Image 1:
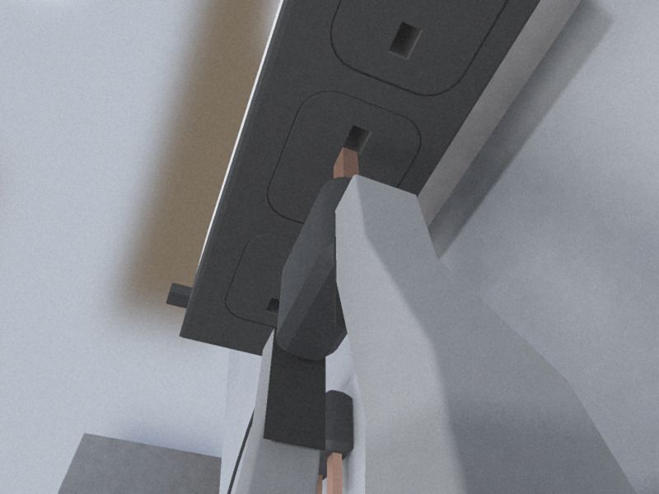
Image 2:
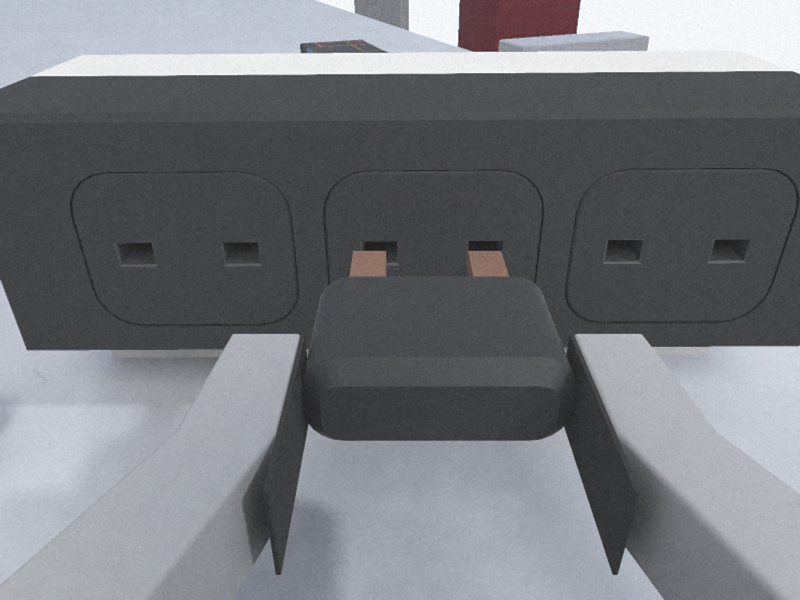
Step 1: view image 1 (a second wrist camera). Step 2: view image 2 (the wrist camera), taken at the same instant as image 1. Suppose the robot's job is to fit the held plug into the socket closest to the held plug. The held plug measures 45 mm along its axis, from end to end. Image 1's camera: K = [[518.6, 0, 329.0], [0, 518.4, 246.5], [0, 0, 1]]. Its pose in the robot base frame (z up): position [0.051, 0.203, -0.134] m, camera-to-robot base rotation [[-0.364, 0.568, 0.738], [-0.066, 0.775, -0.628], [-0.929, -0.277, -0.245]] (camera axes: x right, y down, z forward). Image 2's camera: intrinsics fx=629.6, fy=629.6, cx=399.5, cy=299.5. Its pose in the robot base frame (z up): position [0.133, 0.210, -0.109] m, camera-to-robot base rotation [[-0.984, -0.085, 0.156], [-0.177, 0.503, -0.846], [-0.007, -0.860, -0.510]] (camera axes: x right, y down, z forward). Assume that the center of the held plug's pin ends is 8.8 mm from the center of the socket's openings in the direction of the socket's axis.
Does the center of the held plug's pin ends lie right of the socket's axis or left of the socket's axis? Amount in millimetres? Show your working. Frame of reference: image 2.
Tip at [426, 259], socket at [432, 252]
Gap along the axis ≈ 8.8 mm
Pushed straight in, it lands at [425, 239]
Its miss has a component of 6.2 px left
Scale that way ≈ 4.84 px/mm
Offset = 6.2 / 4.84 = 1.3 mm
Answer: 1.3 mm left

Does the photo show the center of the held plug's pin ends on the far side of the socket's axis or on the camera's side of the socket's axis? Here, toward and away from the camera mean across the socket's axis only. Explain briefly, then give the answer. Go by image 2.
Image 2: tip at [426, 259], socket at [432, 252]
Image 1: tip at [329, 190], socket at [341, 171]
Let g be the gap along the axis, d the offset away from image 2's camera, and s the offset to the right in image 2
s ≈ -1.3 mm
In image 2 it looks 1.1 mm out along the axis: 0.45 g + 0.89 d + 0.01 s = 1.1
In image 1 it looks -3.4 mm across the axis (right is positive): 0.95 d + 0.32 s = -3.4
Solving: g = 8.7 mm, d = -3.1 mm
Answer: camera's side

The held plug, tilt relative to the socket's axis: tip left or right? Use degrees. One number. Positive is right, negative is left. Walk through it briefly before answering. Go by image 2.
Tip at [426, 259]
30 mm back along its center line: [434, 348]
If it were straight, that would be at [434, 348]
The difference has a component of 0.0 px right
At about 6.56 px/mm, that's 0.0 / 6.56 = 0.0 mm
Its rear end leans asin(0.0 / 30) = 0° that way
Answer: 0

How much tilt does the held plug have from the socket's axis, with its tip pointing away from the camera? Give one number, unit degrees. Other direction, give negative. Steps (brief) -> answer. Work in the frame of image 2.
If it were straight, the held plug would be seen about 27° from end-on
It's seen about 27° from end-on
Its rear end leans 27 - 27 = 0°
Answer: 0

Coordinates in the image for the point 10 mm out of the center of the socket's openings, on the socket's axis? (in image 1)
[341, 192]

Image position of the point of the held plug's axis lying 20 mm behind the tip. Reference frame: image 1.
[329, 237]

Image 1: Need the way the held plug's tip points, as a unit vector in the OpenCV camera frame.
[0.00, -0.66, 0.75]

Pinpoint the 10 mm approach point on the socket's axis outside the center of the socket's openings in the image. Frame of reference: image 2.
[434, 275]

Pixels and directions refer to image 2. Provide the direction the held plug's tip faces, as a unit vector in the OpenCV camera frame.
[0.00, -0.51, 0.86]

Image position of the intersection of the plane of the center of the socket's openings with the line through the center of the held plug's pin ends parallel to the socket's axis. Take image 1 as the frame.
[329, 172]
